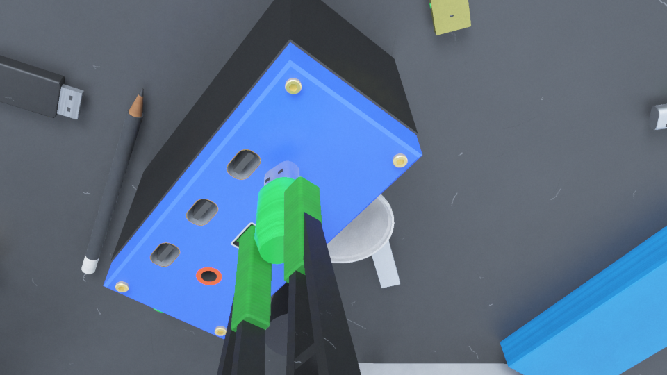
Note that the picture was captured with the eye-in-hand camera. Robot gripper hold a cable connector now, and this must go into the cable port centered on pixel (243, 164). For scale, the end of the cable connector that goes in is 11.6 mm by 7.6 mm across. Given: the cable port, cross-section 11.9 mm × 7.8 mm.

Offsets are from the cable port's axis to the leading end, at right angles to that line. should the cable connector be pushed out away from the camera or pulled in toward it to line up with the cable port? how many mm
pushed out away from the camera, 2 mm

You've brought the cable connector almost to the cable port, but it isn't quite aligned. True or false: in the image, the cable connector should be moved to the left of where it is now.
True

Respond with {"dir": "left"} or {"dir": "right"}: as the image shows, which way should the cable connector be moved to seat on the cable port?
{"dir": "left"}

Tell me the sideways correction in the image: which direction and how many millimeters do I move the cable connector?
Left, 13 mm

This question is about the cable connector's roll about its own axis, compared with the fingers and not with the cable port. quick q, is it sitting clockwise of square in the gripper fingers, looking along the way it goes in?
yes

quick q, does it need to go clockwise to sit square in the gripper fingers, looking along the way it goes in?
no

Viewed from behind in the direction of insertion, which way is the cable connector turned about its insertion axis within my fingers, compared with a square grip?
Clockwise

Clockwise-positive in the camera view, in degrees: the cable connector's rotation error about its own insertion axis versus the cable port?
14°

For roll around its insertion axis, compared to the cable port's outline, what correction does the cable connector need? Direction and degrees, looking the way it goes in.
Counterclockwise 14°
